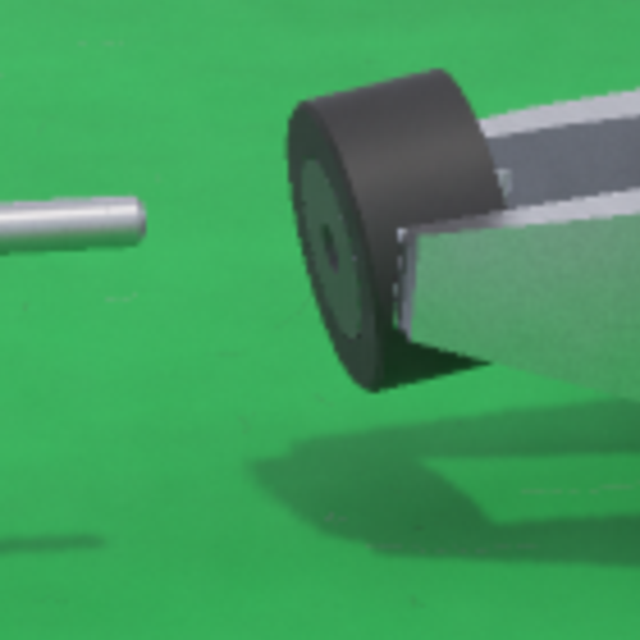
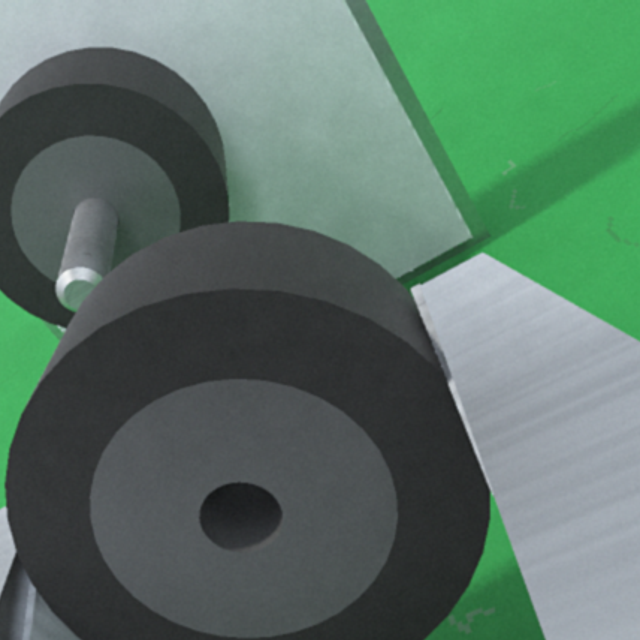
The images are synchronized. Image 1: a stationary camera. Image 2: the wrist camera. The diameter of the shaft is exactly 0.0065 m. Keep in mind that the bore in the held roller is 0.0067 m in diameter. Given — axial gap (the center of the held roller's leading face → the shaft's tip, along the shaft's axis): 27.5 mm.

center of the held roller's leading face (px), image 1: (330, 248)
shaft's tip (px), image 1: (142, 220)
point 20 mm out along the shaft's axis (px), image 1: (302, 211)
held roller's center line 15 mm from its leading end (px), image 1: (443, 221)
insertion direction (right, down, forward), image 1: [-1.00, 0.06, -0.06]
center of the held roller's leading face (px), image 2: (246, 412)
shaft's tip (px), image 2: (80, 294)
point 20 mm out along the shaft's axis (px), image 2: (62, 386)
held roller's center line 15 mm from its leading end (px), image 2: (242, 493)
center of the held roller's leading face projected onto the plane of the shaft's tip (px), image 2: (235, 279)
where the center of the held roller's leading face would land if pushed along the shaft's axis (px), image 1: (117, 261)
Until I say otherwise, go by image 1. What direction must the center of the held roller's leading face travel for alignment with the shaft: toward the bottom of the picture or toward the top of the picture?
up
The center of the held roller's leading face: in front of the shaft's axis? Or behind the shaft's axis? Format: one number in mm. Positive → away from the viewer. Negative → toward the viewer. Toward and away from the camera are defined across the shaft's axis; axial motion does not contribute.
19
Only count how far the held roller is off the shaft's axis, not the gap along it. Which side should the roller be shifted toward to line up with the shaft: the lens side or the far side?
the lens side
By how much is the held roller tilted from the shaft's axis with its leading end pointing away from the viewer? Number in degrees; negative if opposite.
1
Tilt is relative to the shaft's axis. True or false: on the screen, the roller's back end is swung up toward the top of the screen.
True
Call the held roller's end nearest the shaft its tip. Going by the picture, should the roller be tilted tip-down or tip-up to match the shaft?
tip-up
